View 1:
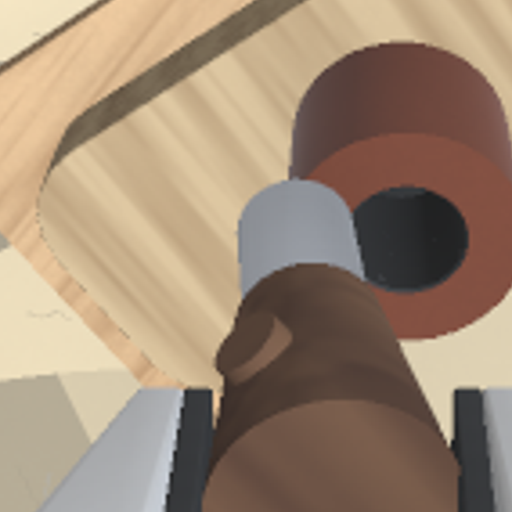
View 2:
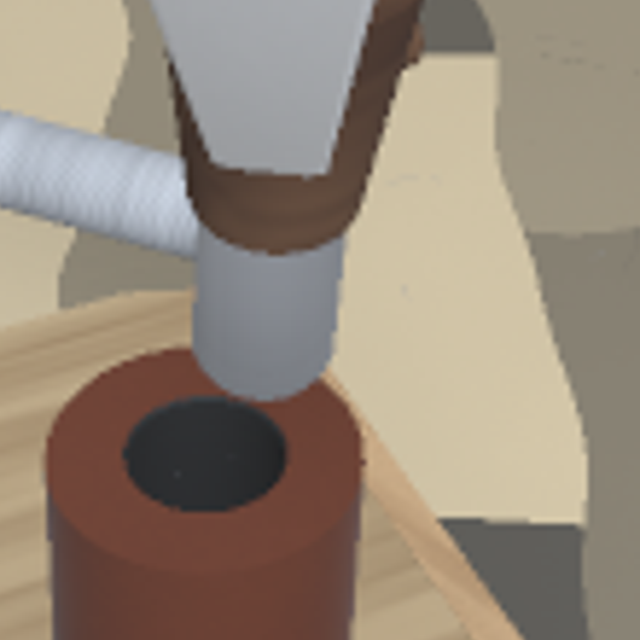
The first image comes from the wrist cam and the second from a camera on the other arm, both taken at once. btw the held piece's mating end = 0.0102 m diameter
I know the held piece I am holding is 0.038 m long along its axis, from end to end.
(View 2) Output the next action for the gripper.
Tilt the held piece's back end 6.6° to the far side, pivoting on its tip. Move the held piece 4 mm left and 9 mm to the near side. Then guide it straight in.
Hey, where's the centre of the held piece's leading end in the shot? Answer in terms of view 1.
(294, 223)
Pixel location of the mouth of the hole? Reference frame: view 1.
(405, 240)
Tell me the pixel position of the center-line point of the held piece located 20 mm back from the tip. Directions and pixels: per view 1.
(312, 353)
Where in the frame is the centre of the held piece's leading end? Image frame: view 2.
(262, 352)
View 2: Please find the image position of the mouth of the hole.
(206, 452)
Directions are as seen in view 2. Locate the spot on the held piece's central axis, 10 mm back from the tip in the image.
(269, 258)
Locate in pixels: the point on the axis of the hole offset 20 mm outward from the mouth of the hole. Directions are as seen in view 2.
(209, 227)
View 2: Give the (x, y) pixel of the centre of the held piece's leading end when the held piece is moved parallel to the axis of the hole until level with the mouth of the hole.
(262, 359)
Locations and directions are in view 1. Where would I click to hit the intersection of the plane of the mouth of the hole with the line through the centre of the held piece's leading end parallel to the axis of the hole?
(294, 219)
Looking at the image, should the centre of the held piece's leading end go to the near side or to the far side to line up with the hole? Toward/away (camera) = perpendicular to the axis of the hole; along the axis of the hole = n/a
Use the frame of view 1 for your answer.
far side
